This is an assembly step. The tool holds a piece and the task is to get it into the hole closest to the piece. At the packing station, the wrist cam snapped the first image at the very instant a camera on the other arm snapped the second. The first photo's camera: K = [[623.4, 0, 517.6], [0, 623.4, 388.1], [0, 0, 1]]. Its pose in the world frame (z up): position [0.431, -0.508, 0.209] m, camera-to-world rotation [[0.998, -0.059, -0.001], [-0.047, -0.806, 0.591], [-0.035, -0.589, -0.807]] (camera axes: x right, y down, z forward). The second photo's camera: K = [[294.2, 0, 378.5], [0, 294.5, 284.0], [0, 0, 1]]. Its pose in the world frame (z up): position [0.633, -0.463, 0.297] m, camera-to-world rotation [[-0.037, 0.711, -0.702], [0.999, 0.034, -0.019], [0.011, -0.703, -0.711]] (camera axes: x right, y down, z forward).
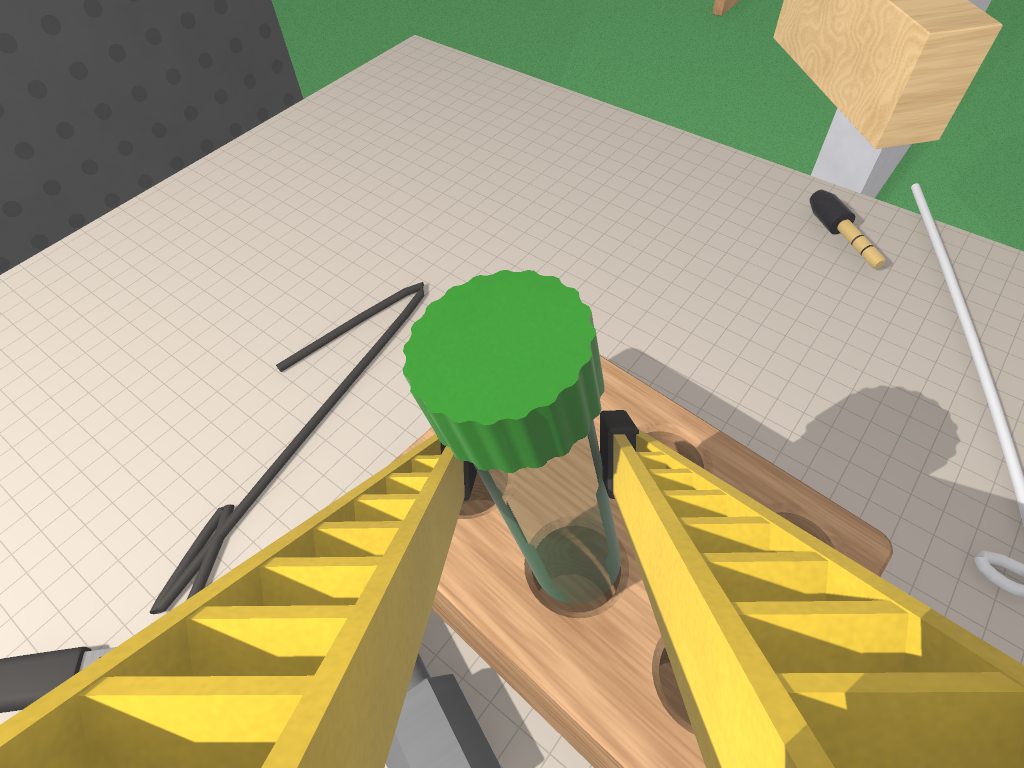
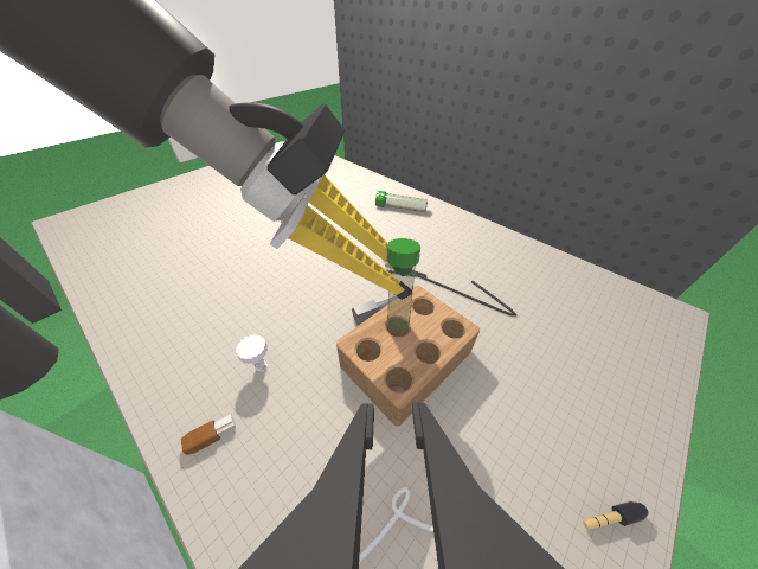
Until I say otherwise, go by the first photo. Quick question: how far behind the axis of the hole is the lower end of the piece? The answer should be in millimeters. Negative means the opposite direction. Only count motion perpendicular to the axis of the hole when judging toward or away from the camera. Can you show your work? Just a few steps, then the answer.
The first photo: lower end at (576, 560), hole at (576, 564)
The second photo: lower end at (398, 324), hole at (398, 326)
Let g be the gap along the axis, d the offset away from the first photo's camera, and s the offset to the right in the first photo
s ≈ 0.0 mm
In the first photo it looks 1.1 mm out along the axis: 0.35 g + 0.94 d = 1.1
In the second photo it looks 1.7 mm out along the axis: 0.6 g - 0.1 d - 0.79 s = 1.7
Solving: g = 2.9 mm, d = 0.1 mm
Answer: 0.1
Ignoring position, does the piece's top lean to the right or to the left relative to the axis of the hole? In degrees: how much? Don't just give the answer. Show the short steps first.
Lower end at (576, 560)
50 mm back along its center line: (545, 475)
If it were straight, that would be at (586, 470)
The difference has a component of 40.2 px to the left
At about 4.92 px/mm, that's 40.2 / 4.92 = 8.2 mm
Its top leans asin(8.2 / 50) = 9° that way, so its lower end points to the right
Answer: 9 degrees left
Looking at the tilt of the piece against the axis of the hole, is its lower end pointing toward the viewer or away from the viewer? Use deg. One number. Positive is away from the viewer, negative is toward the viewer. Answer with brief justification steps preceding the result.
Lower end at (576, 560)
50 mm back along its center line: (545, 475)
If it were straight, that would be at (586, 470)
The difference has a component of 8.3 px toward the viewer
At about 4.34 px/mm, that's 8.3 / 4.34 = 1.9 mm
Its top leans asin(1.9 / 50) = 2° that way, so its lower end points away from the viewer
Answer: 2
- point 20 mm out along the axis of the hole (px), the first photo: (579, 535)
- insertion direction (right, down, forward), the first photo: [0.04, 0.59, 0.81]
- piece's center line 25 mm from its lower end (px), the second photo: (399, 306)
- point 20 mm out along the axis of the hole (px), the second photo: (399, 314)
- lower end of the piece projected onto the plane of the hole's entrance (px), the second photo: (398, 326)
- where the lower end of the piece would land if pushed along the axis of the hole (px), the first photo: (576, 564)
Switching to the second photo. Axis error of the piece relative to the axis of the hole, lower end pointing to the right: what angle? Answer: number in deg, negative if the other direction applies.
1
